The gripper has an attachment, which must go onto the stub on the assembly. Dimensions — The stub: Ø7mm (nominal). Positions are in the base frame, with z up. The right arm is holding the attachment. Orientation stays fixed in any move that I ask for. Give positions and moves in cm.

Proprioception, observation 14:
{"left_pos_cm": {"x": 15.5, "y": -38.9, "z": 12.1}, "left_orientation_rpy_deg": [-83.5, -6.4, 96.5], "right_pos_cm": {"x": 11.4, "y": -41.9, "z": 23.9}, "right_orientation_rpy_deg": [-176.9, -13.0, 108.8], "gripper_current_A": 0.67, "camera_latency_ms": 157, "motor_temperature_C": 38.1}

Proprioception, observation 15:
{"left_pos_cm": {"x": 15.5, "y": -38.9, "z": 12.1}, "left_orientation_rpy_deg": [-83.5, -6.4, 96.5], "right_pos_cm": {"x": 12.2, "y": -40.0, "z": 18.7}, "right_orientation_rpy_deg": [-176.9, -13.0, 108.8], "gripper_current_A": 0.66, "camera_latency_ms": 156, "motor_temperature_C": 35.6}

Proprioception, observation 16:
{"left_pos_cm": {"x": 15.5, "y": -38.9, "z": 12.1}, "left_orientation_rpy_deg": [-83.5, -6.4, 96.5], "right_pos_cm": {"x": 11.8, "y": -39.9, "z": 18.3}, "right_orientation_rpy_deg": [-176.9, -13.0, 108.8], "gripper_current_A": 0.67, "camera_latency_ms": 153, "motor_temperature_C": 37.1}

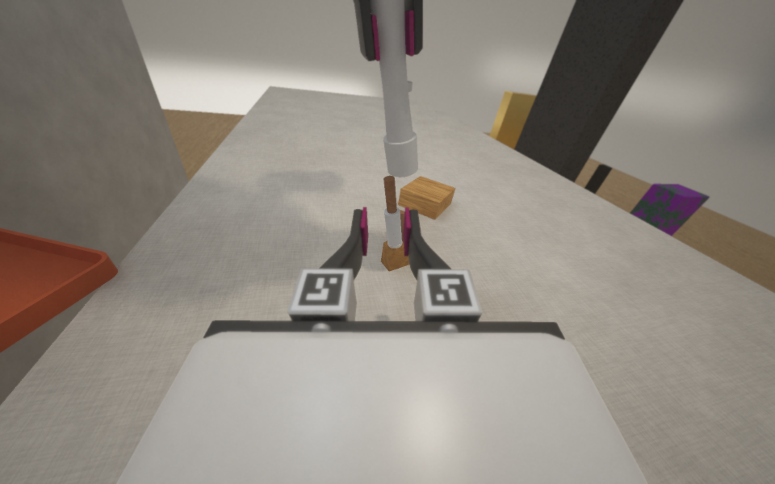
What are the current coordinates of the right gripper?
{"x": 11.8, "y": -39.9, "z": 18.3}
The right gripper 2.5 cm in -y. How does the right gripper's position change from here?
{"x": 0.0, "y": -2.5, "z": 0.0}
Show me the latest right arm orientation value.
[-176.9, -13.0, 108.8]
